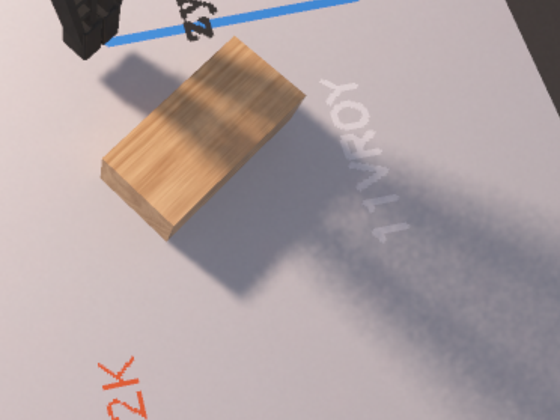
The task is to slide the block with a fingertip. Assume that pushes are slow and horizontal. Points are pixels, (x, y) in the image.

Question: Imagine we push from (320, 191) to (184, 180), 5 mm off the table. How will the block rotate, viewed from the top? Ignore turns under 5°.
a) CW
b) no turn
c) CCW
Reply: a
